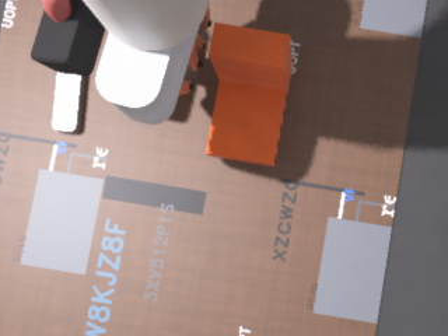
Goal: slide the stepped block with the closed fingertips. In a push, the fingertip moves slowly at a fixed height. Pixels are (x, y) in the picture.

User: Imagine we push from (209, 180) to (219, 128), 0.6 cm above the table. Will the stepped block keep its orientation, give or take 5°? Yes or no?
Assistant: No
